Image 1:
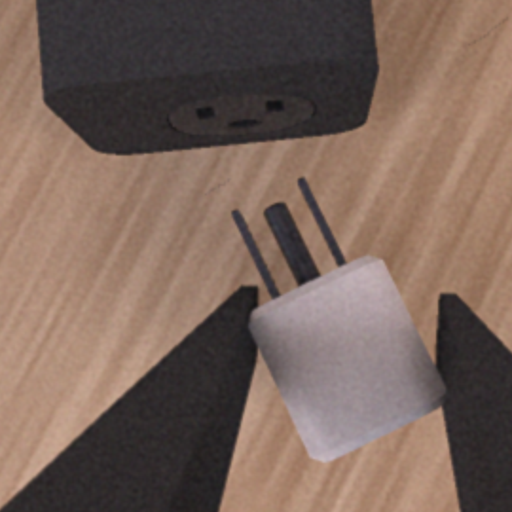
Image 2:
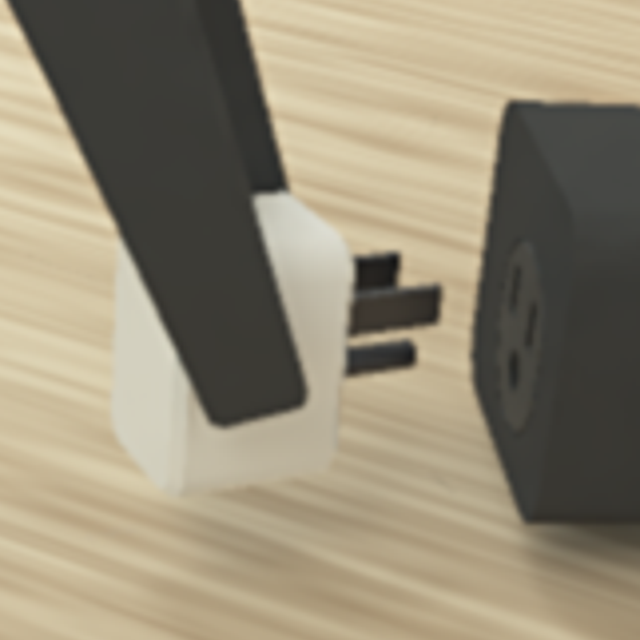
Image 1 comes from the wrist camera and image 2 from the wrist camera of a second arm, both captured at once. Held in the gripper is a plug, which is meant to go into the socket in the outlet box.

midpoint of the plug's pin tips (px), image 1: [270, 201]
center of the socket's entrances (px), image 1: [242, 116]
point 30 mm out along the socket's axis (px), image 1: [257, 274]
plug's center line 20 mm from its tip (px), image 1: [318, 300]
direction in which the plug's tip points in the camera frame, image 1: [-0.43, -0.89, 0.12]
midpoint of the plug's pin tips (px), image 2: [416, 318]
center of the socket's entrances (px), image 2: [518, 337]
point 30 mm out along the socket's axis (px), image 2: [328, 332]
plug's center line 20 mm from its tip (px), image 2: [298, 334]
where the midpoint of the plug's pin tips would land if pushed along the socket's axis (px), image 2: [527, 320]
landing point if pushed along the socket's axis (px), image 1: [261, 107]

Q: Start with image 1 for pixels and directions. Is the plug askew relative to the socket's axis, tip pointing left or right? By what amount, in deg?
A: 20.1 deg left

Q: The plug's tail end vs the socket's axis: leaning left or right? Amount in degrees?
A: 20.1 deg right

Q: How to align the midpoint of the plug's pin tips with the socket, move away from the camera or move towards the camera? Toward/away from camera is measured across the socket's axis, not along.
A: away

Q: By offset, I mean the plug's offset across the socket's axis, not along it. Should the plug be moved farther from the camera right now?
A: Yes

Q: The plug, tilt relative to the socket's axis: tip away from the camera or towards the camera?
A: away

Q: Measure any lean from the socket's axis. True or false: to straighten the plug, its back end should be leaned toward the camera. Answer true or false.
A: false

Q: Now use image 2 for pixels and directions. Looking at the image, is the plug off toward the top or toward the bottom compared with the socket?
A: It's off toward the top of the image.

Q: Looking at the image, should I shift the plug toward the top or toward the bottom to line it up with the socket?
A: Shift it toward the bottom of the image.
